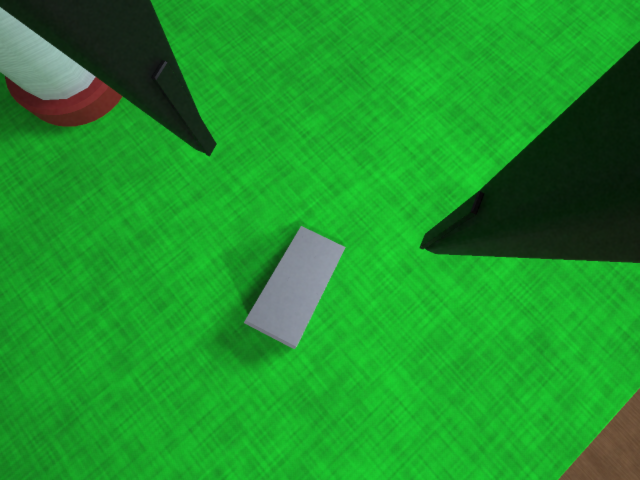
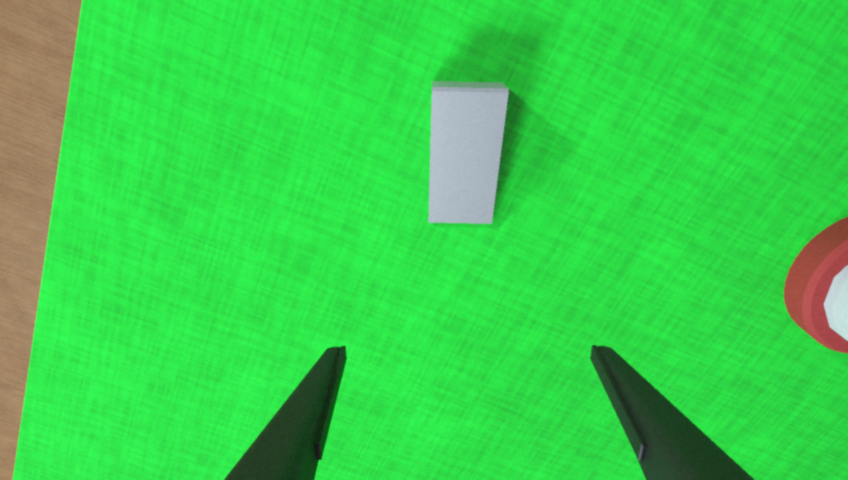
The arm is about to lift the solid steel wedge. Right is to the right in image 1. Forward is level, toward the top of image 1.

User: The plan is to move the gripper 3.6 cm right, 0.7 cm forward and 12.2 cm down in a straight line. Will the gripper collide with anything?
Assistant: No.
